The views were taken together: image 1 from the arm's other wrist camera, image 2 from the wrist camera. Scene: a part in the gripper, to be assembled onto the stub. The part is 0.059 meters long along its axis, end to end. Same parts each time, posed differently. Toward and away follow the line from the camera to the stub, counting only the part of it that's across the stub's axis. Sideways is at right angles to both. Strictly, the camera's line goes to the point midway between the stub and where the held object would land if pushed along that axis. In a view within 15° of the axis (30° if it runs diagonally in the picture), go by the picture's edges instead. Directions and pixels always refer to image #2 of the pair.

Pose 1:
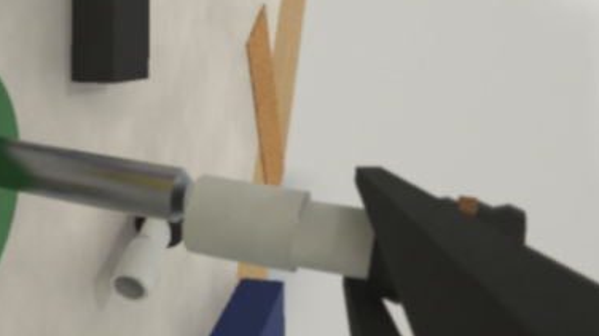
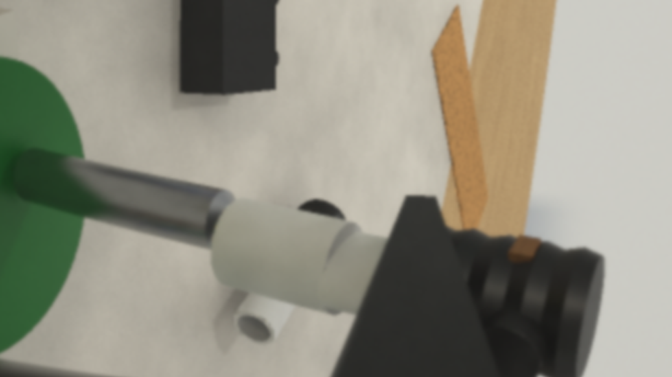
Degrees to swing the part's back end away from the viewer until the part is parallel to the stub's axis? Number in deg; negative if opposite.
2.6
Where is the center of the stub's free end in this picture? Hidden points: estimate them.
[232, 222]
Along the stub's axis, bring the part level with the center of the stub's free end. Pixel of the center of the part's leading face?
[221, 238]

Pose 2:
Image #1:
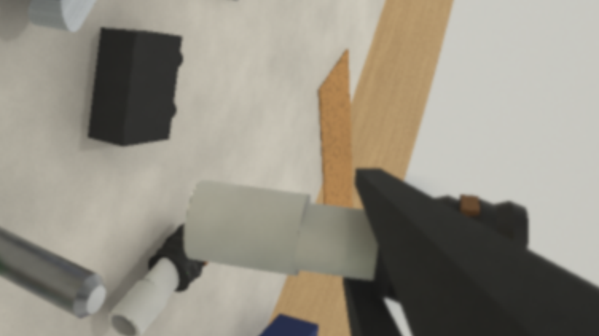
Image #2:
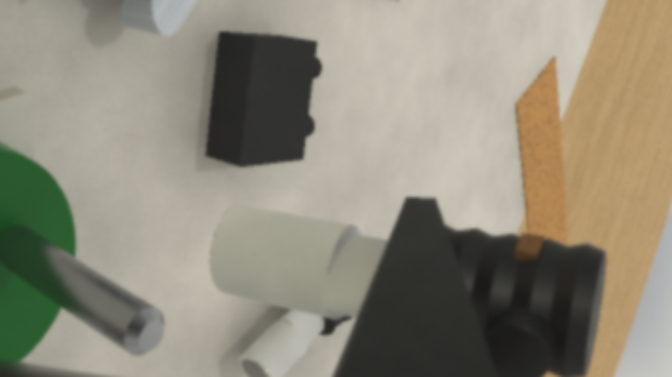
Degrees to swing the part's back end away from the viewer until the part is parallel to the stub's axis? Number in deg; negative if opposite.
-6.1
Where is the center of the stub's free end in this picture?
[151, 335]
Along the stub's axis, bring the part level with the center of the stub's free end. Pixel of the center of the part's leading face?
[143, 203]
